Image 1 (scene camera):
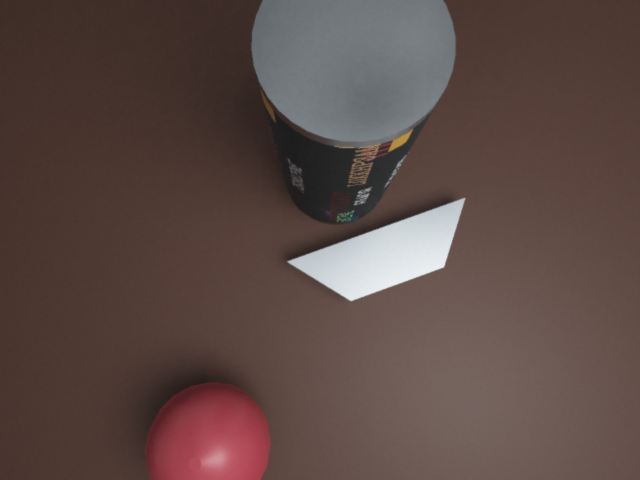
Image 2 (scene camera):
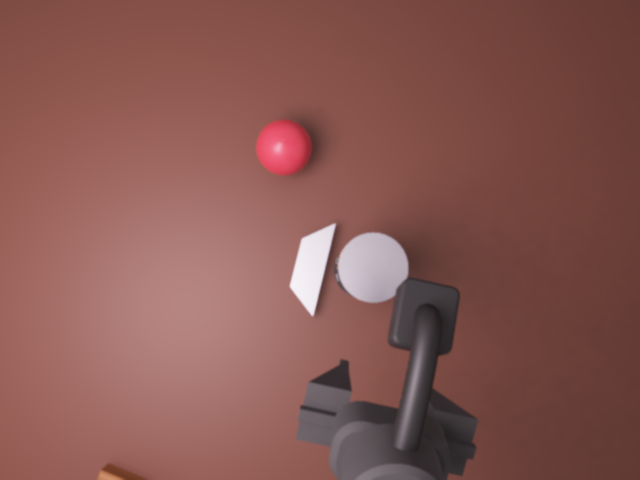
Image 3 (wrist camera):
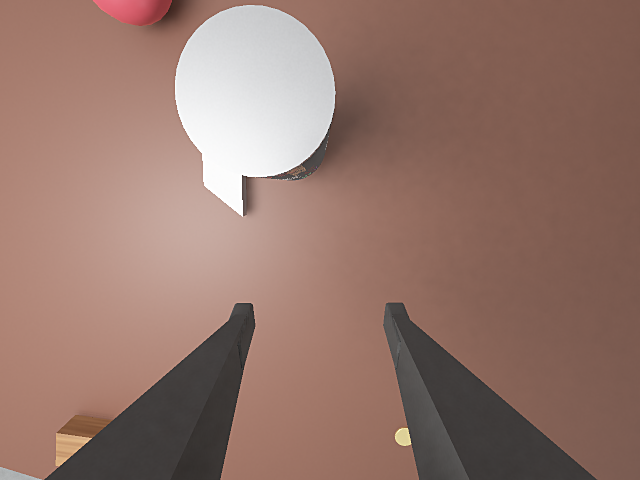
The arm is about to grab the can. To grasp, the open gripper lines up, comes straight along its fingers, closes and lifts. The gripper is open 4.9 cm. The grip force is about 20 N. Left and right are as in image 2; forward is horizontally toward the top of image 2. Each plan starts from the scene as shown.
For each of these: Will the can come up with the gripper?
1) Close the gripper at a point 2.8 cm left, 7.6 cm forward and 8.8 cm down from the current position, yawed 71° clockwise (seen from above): No
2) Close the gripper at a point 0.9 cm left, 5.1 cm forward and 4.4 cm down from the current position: No
